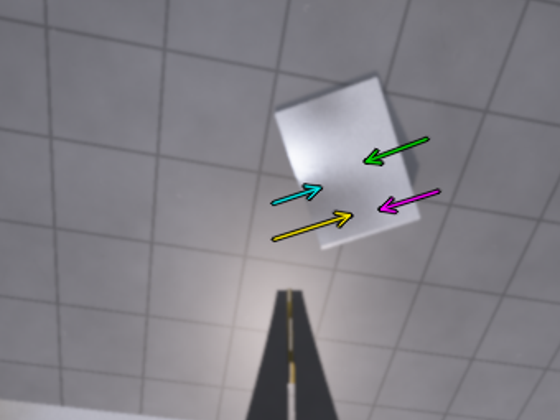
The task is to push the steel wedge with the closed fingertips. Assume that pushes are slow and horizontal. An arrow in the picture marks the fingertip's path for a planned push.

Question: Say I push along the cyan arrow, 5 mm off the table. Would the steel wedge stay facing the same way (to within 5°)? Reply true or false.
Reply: true
